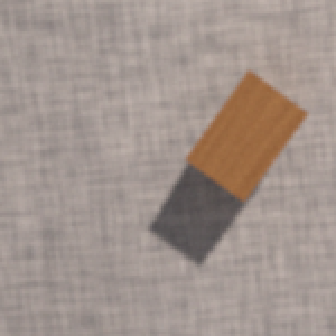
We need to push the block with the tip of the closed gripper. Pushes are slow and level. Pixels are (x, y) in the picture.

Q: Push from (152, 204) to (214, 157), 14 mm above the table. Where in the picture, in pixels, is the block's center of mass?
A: (247, 134)

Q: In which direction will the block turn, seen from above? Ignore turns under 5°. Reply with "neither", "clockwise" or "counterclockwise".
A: neither
